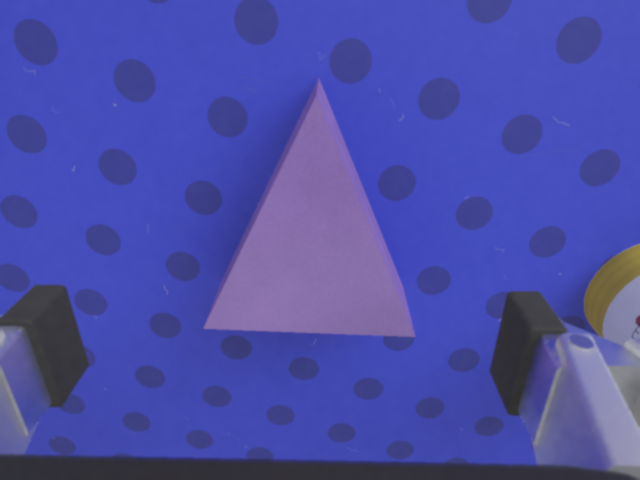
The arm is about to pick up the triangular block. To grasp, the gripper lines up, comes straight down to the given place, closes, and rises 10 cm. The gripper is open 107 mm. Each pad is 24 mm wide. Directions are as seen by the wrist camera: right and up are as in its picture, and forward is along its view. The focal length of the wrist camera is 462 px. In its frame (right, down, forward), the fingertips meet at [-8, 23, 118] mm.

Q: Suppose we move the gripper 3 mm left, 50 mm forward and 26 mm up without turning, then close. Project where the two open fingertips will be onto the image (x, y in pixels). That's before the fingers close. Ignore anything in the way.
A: [143, 231] and [437, 235]

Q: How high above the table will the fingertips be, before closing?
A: 7 mm

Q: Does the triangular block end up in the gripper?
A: Yes
